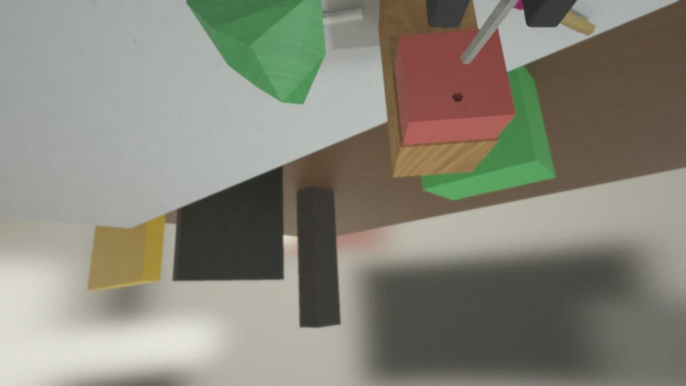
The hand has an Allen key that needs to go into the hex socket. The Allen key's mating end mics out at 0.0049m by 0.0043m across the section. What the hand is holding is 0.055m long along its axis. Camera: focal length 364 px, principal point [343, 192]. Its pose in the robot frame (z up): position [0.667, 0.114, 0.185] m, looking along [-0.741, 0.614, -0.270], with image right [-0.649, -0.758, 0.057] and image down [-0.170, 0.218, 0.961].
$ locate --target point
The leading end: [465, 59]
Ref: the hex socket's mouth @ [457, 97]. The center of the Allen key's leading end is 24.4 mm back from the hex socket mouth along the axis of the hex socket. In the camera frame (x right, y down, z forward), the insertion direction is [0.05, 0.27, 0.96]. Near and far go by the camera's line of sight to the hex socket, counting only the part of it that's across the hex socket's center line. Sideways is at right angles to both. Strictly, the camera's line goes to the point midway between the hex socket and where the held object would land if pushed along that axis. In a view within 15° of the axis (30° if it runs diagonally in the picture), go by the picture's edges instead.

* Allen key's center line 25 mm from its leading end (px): [499, 14]
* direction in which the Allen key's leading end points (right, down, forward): [-0.12, 0.24, 0.96]
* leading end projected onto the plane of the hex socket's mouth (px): [451, 92]

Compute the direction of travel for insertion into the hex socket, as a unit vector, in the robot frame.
[-0.79, 0.61, 0.00]

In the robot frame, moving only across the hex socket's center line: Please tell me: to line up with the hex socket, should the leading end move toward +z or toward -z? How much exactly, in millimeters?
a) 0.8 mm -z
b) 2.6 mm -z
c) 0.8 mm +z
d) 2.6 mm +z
d

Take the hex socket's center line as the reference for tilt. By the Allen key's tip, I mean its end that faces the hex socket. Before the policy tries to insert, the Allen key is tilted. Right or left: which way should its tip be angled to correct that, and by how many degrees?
Right, 9.3 degrees

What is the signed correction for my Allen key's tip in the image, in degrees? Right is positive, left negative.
9.3°

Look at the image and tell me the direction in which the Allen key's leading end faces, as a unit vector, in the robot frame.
[-0.68, 0.73, -0.04]
